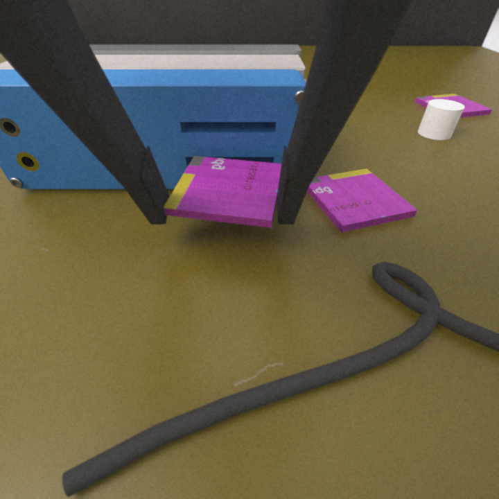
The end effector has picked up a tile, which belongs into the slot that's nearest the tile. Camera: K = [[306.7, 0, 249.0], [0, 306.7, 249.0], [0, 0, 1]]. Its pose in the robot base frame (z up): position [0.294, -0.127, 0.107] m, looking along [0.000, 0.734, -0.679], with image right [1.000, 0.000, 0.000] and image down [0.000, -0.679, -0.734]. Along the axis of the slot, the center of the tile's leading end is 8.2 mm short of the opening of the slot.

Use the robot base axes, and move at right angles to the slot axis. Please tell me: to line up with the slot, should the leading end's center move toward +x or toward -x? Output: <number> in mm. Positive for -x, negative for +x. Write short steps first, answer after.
Move to the right ≈ -4.7 mm, along [0.99, 0.00, -0.11]
Move away from the viewer ≈ 3.7 mm, along [-0.11, 0.00, -0.99]
x: -4.7 × 0.99 + 3.7 × -0.11 = -5.1 mm
Answer: 5.1

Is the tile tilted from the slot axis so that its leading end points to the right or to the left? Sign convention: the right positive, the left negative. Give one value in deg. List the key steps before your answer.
Leading end at (237,163)
30 mm back along its center line: (225,194)
If it were straight, that would be at (236,192)
The difference has a component of 10.3 px to the left
At about 2.02 px/mm, that's 10.3 / 2.02 = 5.1 mm
Its rear end leans asin(5.1 / 30) = 10° that way, so its leading end points to the right
Answer: 10

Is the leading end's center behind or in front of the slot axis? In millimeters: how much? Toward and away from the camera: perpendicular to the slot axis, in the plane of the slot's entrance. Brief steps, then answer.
Leading end at (237,163), slot at (229,161)
Gap along the axis ≈ 8.2 mm
Pushed straight in, it lands at (238,156)
Its miss has a component of 5.9 px toward the viewer
Scale that way ≈ 1.58 px/mm
Offset = 5.9 / 1.58 = 3.7 mm
Answer: 3.7 mm in front

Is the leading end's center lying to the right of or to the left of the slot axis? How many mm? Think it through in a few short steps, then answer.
Leading end at (237,163), slot at (229,161)
Gap along the axis ≈ 8.2 mm
Pushed straight in, it lands at (238,156)
Its miss has a component of 8.0 px to the right
Scale that way ≈ 1.71 px/mm
Offset = 8.0 / 1.71 = 4.7 mm
Answer: 4.7 mm right

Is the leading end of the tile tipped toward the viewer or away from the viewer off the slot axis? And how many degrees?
4° toward

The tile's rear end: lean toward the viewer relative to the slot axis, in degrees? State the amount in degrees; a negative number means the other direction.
-4

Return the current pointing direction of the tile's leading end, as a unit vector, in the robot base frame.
[0.18, 0.98, 0.06]

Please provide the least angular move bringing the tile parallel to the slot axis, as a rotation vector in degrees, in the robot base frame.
[-3, 0, 10]

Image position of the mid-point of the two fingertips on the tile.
(222,210)

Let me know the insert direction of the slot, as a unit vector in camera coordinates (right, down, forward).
[0.00, -0.68, 0.73]

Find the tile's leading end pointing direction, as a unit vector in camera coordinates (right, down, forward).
[0.18, -0.71, 0.68]

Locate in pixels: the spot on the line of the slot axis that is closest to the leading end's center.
(229,168)
